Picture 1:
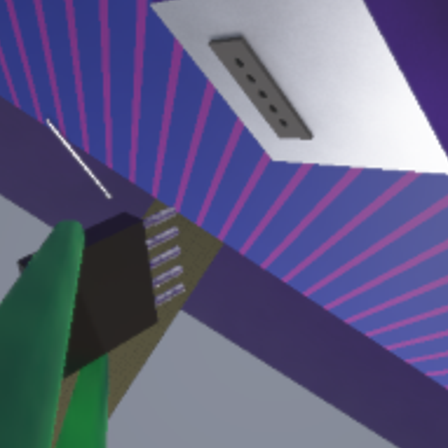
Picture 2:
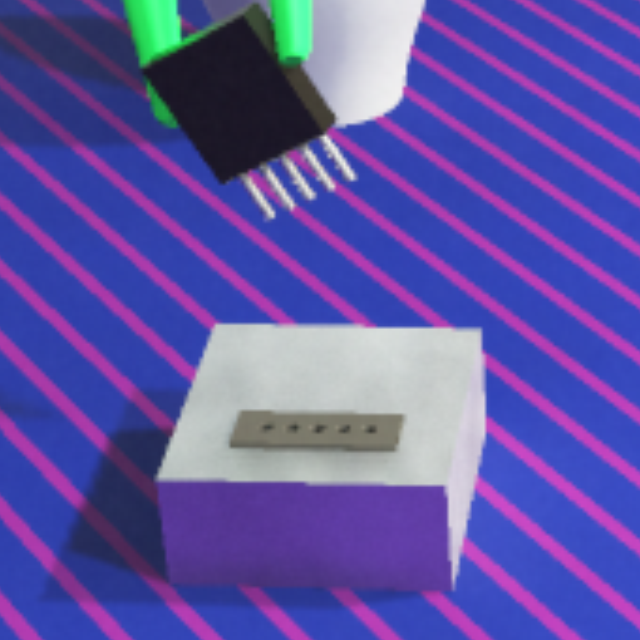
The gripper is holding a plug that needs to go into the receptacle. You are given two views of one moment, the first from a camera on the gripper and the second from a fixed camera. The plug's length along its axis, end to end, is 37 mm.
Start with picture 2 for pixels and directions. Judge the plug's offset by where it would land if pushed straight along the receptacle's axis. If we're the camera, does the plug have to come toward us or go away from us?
toward us
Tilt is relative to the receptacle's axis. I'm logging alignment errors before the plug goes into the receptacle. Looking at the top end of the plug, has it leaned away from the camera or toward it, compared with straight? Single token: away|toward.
away
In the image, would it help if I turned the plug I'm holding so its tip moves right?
No
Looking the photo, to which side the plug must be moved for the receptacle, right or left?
Left
